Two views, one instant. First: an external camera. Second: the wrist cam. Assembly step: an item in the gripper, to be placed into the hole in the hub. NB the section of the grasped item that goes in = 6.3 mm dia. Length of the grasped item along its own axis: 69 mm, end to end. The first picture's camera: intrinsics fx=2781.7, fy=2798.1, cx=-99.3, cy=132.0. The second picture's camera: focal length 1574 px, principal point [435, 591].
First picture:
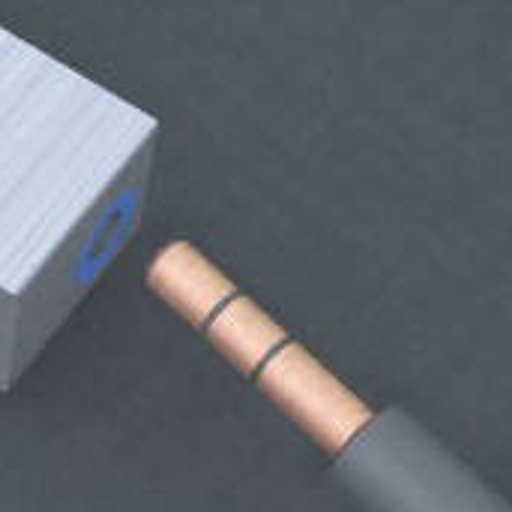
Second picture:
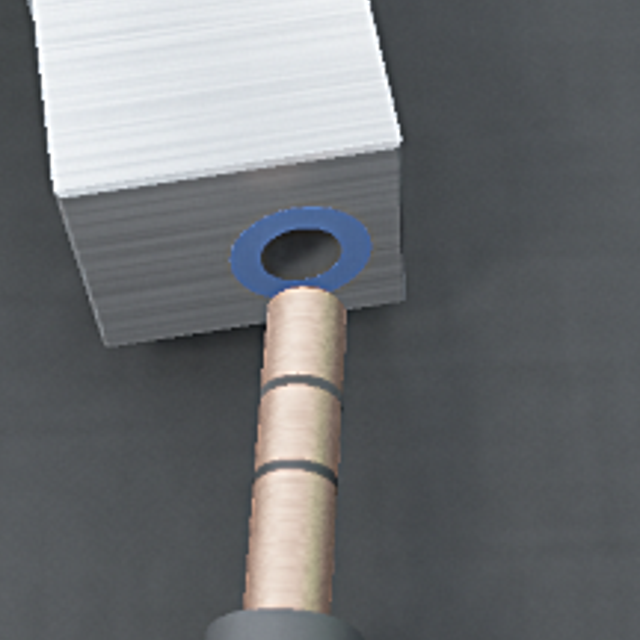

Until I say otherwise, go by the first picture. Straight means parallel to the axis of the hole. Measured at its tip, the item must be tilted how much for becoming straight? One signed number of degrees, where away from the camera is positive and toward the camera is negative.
-6°
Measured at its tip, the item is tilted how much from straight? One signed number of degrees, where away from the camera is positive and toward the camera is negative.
+6°
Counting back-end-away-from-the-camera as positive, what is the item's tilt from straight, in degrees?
-6 degrees
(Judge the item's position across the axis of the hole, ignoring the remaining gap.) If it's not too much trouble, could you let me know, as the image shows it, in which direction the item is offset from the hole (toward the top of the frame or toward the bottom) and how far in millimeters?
Toward the top of the frame, 1.2 mm
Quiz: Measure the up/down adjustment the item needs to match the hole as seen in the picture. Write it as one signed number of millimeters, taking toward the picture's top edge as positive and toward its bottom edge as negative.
-1.2 mm
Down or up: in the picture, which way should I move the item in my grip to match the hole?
down
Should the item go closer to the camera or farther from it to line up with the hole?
Farther
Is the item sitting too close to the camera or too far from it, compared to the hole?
Too close
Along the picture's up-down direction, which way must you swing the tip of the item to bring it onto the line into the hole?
Downward
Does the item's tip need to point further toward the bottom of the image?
Yes
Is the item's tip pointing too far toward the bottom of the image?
No
